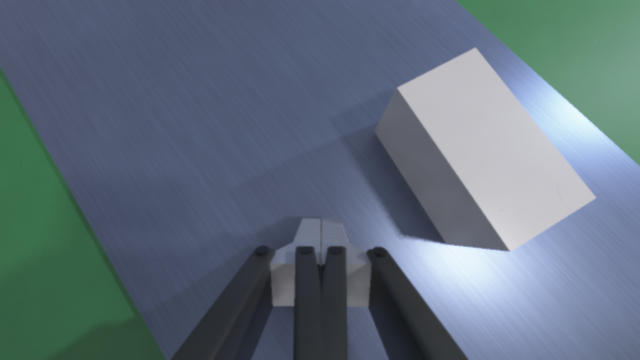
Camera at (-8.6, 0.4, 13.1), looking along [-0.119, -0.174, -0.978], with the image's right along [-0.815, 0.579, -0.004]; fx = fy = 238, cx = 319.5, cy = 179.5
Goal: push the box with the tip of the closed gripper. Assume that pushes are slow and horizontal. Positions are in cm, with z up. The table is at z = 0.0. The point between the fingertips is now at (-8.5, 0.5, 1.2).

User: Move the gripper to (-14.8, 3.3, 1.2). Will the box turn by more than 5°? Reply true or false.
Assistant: true
